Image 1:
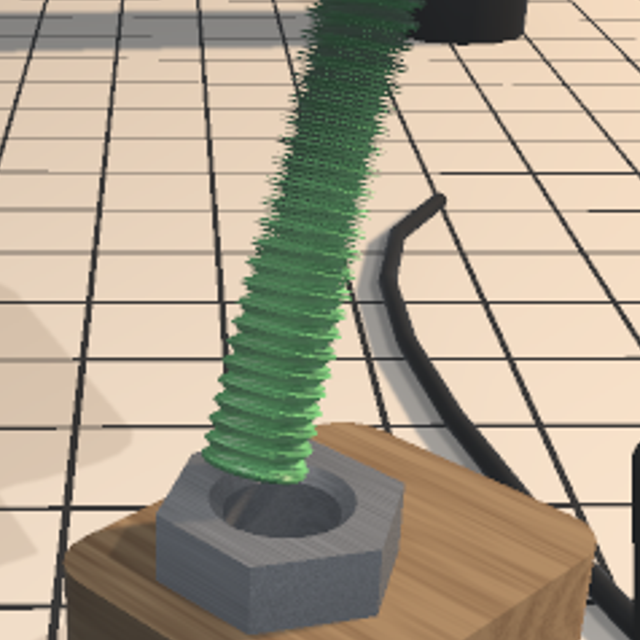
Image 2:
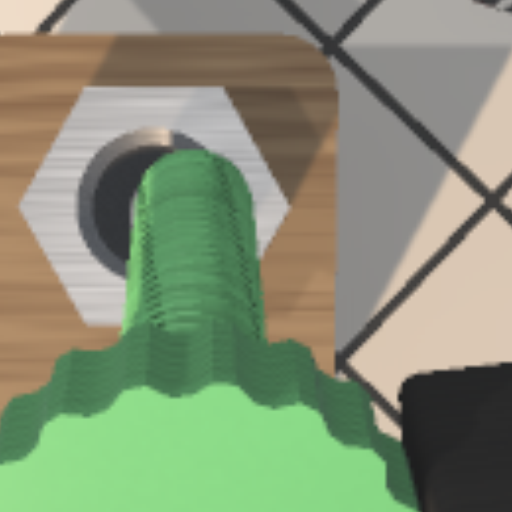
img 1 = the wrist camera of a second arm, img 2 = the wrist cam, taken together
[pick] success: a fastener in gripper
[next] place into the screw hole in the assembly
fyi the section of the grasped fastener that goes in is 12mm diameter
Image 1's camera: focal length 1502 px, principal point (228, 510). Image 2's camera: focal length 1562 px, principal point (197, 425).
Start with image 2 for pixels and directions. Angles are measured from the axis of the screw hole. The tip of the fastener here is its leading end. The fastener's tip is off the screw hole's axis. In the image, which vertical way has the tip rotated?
Up
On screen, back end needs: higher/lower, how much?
Higher, 20°
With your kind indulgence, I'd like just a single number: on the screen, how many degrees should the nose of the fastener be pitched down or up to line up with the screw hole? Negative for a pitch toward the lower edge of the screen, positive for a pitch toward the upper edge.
-20°
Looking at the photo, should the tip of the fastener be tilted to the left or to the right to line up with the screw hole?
To the right.
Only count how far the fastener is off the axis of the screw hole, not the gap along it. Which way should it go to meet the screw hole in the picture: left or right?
Left
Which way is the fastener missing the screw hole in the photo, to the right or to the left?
It's missing it to the right.
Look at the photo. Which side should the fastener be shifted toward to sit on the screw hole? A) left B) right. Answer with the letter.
A
